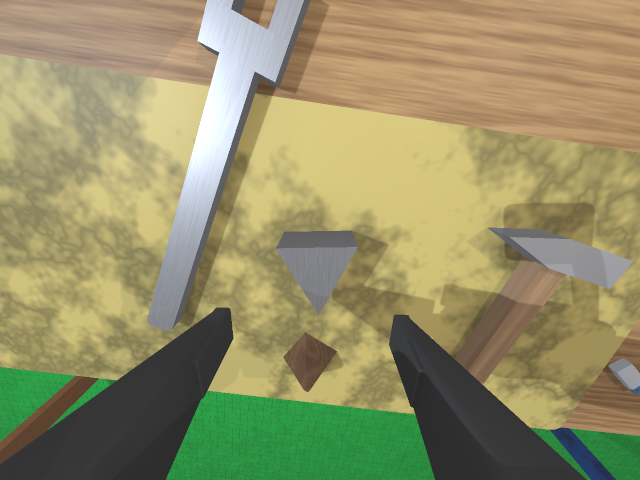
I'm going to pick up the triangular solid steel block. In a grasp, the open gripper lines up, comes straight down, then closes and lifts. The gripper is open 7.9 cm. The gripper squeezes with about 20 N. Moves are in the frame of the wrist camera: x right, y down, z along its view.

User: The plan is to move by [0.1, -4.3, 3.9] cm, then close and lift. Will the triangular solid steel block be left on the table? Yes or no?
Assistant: No

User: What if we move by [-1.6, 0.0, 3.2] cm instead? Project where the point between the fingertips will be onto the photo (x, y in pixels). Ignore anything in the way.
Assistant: [288, 308]

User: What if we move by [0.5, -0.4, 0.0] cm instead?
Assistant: [321, 317]
